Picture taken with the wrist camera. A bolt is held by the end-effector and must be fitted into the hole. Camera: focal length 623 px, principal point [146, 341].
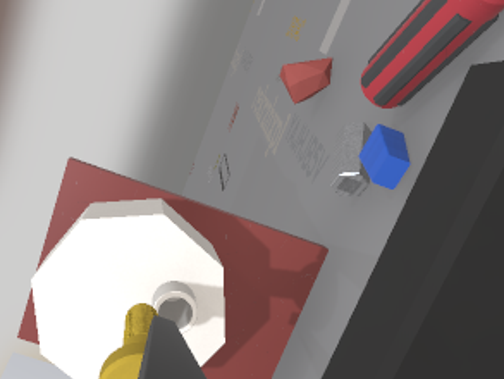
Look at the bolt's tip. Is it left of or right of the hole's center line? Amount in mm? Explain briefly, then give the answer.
Tip at [142, 318], hole at [175, 313]
Gap along the axis ≈ 15.3 mm
Pushed straight in, it lands at [142, 303]
Its miss has a component of 32.0 px left
Scale that way ≈ 3.18 px/mm
Offset = 32.0 / 3.18 = 10.1 mm
So: left, 10.1 mm

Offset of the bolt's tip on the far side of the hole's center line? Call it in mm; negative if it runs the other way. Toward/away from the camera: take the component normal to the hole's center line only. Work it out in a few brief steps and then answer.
Tip at [142, 318], hole at [175, 313]
Gap along the axis ≈ 15.3 mm
Pushed straight in, it lands at [142, 303]
Its miss has a component of 12.3 px toward the camera
Scale that way ≈ 3.04 px/mm
Offset = 12.3 / 3.04 = 4.0 mm
So: -4.0

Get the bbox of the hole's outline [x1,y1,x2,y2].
[158, 296, 192, 329]

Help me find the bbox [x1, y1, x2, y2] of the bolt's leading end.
[125, 303, 158, 334]

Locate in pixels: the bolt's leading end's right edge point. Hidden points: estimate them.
[158, 317]

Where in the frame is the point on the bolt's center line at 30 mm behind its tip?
[141, 357]

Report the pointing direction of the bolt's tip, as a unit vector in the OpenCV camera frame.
[0.00, -0.35, 0.94]

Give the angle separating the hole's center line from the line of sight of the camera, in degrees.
18°

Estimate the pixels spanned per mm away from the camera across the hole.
3.0

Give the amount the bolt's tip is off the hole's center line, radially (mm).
10.9 mm
